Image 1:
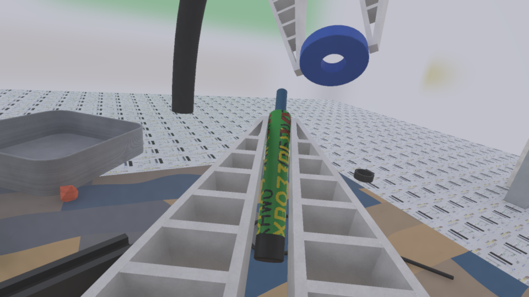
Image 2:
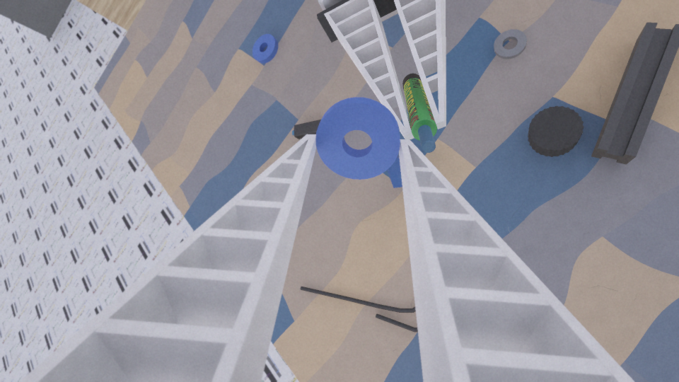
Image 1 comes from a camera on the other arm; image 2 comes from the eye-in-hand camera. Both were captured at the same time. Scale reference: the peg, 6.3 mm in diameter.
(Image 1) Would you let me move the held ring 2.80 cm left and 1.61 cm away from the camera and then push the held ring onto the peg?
Not yet. Swing the held ring's back end 2° left, pivoting on its leading end. Then make that move, and slide it straight on.
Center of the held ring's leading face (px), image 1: [333, 63]
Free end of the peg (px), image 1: [282, 91]
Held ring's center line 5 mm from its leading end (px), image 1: [333, 56]
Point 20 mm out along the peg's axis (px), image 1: [283, 67]
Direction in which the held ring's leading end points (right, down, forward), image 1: [-0.13, 0.87, -0.47]
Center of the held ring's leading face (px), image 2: [358, 136]
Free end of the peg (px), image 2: [428, 147]
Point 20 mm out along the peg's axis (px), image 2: [434, 170]
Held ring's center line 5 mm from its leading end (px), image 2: [357, 141]
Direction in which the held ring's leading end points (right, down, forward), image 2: [0.13, -0.57, 0.81]
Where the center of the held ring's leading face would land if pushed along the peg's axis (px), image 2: [359, 132]
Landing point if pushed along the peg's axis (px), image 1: [333, 69]

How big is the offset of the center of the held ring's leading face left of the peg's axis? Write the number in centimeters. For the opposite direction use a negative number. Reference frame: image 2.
3.03

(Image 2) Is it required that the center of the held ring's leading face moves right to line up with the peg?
Yes
